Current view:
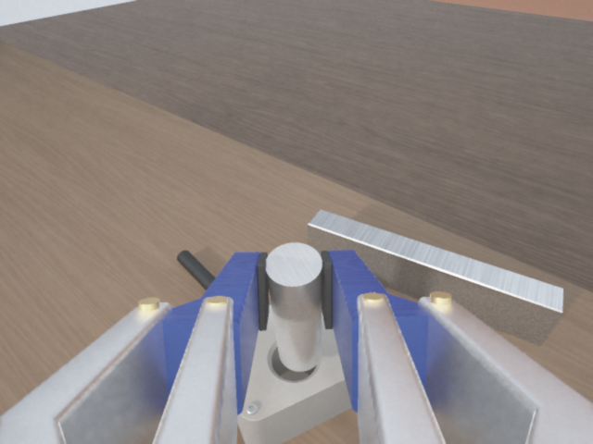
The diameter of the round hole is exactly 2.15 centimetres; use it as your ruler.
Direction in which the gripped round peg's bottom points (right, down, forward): [0.04, 0.72, 0.70]
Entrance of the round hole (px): (294, 357)
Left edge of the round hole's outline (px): (271, 357)
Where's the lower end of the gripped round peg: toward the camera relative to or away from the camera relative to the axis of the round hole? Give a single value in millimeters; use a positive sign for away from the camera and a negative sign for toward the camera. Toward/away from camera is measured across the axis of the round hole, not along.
-2.6
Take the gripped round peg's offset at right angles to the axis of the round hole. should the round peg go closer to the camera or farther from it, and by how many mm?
farther from the camera, 2.6 mm
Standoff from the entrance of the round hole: 9.4 mm
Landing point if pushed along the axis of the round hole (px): (300, 362)
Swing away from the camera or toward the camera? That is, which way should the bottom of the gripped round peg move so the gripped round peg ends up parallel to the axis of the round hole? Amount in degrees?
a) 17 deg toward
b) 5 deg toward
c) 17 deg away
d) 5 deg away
b
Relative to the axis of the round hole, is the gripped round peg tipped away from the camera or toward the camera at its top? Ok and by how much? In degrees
Toward, 5 deg
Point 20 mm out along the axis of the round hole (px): (293, 331)
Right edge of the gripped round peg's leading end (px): (321, 349)
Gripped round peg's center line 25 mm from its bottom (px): (298, 320)
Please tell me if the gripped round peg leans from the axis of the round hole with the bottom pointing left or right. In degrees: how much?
Right, 2 deg
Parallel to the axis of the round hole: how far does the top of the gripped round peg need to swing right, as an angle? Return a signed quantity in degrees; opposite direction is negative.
2
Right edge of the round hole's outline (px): (317, 356)
